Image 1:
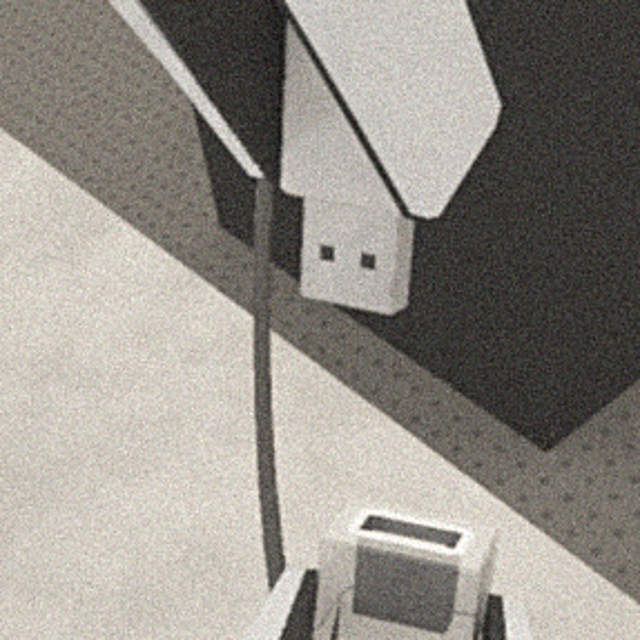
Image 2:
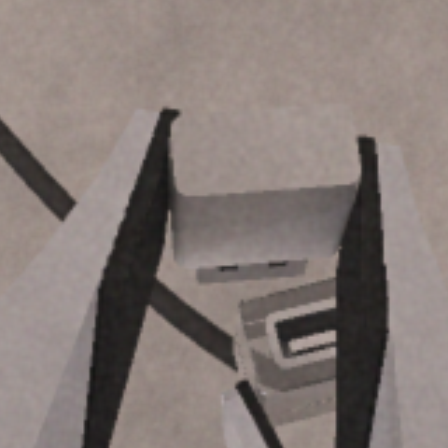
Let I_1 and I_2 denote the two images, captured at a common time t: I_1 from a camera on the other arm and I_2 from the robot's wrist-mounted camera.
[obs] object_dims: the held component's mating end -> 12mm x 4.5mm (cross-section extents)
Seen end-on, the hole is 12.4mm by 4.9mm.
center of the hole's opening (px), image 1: [410, 531]
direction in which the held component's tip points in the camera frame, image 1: [-0.08, 0.90, 0.42]
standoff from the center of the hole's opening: 26.8 mm
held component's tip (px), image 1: [353, 301]
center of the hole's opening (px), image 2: [324, 329]
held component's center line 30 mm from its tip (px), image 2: [262, 166]
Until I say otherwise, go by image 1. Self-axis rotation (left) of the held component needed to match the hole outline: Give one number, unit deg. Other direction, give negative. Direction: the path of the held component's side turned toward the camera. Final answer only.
-9
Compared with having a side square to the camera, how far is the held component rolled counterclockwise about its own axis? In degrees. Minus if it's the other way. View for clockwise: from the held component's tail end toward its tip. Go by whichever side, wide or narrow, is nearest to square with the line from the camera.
-26
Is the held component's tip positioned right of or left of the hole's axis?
left
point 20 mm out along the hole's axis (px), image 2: [340, 285]
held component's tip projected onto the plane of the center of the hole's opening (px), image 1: [340, 504]
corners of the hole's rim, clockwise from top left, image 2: [273, 322], [365, 299], [376, 336], [283, 359]
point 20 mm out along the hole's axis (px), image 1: [425, 378]
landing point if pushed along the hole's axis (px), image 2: [240, 323]
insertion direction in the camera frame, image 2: [-0.02, 0.49, 0.87]
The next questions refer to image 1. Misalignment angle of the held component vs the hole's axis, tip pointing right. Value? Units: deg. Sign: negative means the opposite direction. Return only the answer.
0
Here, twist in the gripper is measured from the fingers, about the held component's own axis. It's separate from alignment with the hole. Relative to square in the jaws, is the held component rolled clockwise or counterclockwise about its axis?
counterclockwise
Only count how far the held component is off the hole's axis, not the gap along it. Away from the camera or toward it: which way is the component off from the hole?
away
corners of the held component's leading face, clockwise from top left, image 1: [299, 296], [318, 287], [407, 306], [391, 315]
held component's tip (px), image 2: [248, 261]
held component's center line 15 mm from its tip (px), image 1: [361, 171]
